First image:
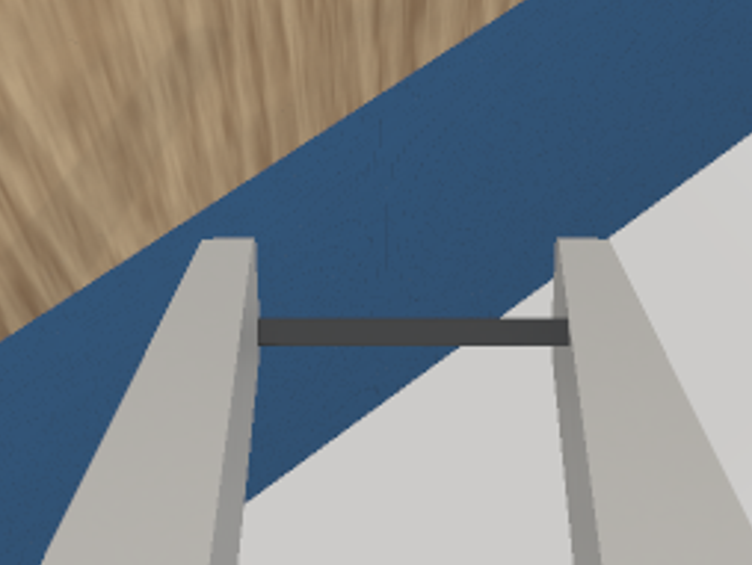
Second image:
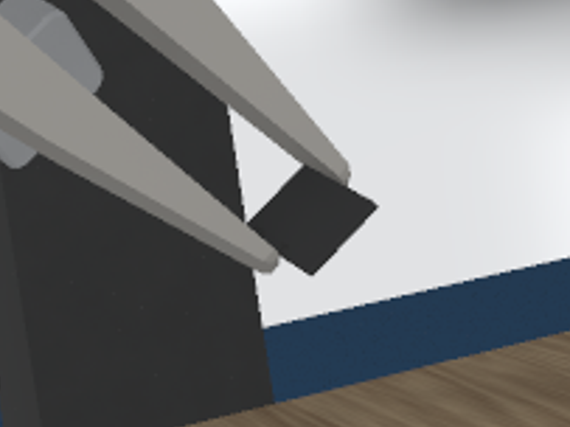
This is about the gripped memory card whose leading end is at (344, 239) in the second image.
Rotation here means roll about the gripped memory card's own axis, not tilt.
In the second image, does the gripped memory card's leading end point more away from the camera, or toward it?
toward
